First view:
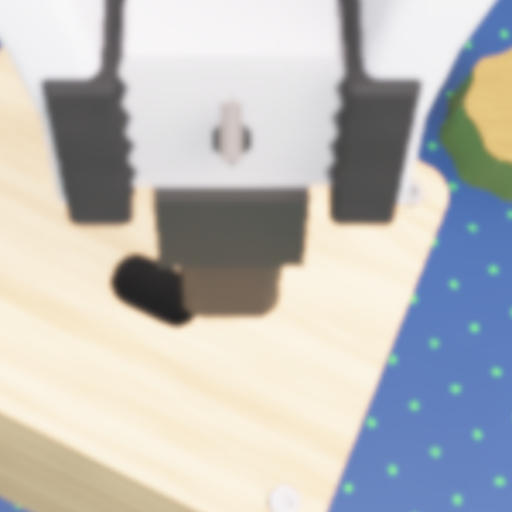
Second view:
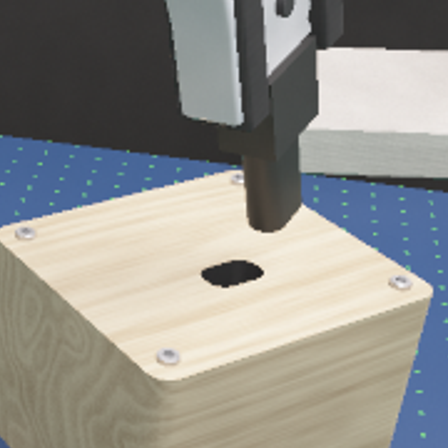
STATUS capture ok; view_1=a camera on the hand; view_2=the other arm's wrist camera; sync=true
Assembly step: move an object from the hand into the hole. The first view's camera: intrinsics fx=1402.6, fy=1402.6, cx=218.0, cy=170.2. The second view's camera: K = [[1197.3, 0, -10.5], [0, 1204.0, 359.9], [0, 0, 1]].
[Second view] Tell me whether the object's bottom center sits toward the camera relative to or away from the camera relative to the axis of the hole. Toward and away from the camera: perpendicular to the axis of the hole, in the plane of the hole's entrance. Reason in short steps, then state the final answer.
The second view: bottom at (275, 214), hole at (232, 273)
The first view: bottom at (231, 293), hole at (156, 290)
Let g be the gap along the axis, d the offset away from the second view's camera, and s the offset to the right in the second view
s ≈ 6.0 mm
In the second view it looks 12.2 mm out along the axis: 0.87 g + 0.5 d - 0.01 s = 12.2
In the first view it looks 8.3 mm across the axis (right is positive): 0.64 d + 0.77 s = 8.3
Solving: g = 10.8 mm, d = 5.8 mm
So: away
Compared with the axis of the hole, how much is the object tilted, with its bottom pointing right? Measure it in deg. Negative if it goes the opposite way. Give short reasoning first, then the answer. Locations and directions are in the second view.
Bottom at (275, 214)
20 mm back along its center line: (268, 123)
If it were straight, that would be at (293, 115)
The difference has a component of 22.6 px left
At about 5.67 px/mm, that's 22.6 / 5.67 = 4.0 mm
Its top leans asin(4.0 / 20) = 12° that way, so its bottom points right
So: 12
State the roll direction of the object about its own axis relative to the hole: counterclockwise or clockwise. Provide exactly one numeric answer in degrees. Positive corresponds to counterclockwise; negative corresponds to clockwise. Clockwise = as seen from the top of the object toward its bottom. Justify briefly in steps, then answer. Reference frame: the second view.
Across its bottom, its midline runs from (258, 210) to (292, 218)
Matched to the hole, that would run from (262, 206) to (287, 221)
So it's rolled about 23° counterclockwise
So: 23
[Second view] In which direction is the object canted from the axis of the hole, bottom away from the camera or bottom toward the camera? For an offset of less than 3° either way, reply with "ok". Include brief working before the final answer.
If it were straight, the object would be seen about 63° from end-on
It's seen about 54° from end-on
Its top leans 63 - 54 = 9° toward the camera, so its bottom points away from the camera
So: away
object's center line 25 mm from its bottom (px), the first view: (231, 194)
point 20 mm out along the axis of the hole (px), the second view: (247, 178)
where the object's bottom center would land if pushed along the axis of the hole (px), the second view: (265, 263)
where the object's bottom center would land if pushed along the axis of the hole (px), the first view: (212, 319)
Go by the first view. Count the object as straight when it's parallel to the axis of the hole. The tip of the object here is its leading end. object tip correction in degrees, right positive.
-13
